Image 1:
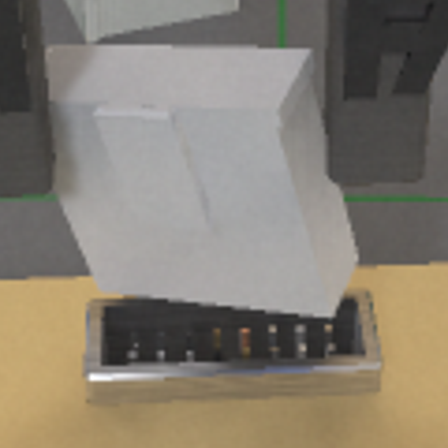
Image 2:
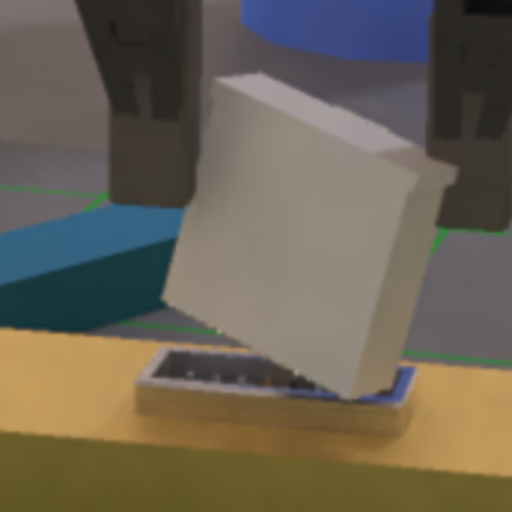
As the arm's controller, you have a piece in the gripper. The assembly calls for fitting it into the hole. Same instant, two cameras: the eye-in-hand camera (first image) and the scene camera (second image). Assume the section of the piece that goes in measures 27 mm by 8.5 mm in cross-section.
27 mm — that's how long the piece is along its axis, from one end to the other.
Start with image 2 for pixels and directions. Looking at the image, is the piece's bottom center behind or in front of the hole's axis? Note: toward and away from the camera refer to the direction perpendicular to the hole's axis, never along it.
In front
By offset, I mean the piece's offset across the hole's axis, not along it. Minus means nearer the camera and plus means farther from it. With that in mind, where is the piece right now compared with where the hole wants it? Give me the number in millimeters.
-3.3 mm
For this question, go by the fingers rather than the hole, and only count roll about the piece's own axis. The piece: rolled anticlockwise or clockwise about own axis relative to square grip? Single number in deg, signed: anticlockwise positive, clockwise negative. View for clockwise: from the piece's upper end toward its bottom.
-25
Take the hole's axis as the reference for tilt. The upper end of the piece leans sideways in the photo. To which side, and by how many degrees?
Right, 14°
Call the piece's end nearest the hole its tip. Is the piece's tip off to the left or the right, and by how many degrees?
The left, 14°
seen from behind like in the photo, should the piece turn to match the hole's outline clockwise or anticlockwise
anticlockwise
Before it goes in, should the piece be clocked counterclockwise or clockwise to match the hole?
counterclockwise
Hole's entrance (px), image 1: [231, 330]
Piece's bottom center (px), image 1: [227, 277]
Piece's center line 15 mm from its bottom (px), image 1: [188, 170]
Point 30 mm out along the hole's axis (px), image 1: [227, 94]
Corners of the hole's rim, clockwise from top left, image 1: [102, 306], [356, 297], [366, 355], [100, 365]
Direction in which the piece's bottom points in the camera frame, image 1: [0.27, 0.69, 0.67]
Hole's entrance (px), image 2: [277, 373]
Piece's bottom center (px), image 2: [274, 345]
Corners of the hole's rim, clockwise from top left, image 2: [169, 350], [404, 369], [391, 397], [150, 377]
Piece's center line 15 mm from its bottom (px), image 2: [308, 221]
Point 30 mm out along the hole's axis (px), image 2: [281, 118]
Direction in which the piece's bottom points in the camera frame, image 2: [-0.26, 0.94, 0.21]
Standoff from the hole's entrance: 4.6 mm
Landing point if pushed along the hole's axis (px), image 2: [274, 383]
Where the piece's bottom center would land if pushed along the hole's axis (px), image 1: [227, 309]
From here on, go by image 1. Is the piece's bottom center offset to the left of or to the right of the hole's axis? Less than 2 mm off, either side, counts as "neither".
neither
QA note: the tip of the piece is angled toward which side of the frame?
Right
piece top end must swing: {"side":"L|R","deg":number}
{"side":"R","deg":14}
